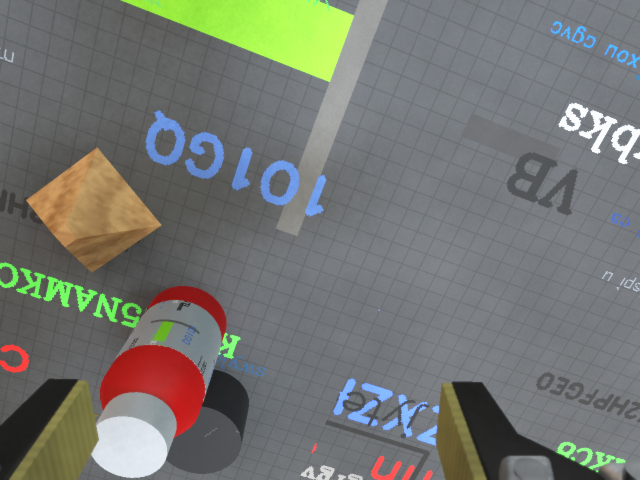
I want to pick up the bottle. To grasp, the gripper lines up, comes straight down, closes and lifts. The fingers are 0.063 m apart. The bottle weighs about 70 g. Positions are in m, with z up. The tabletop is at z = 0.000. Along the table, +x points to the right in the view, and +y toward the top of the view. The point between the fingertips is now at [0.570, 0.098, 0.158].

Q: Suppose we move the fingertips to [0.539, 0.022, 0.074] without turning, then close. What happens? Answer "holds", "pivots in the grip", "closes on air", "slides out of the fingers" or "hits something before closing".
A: hits something before closing

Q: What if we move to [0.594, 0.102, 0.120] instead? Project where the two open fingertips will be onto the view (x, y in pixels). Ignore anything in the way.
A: [251, 294] and [506, 295]

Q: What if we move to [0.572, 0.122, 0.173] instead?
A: [38, 341] and [491, 344]

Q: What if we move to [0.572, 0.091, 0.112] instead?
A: [176, 317] and [411, 318]

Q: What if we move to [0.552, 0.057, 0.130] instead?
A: [95, 468] and [337, 470]

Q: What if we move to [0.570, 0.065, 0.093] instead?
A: [191, 358] and [388, 359]

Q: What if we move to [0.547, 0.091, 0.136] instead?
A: [39, 370] and [318, 372]

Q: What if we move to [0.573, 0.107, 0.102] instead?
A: [182, 249] and [411, 251]
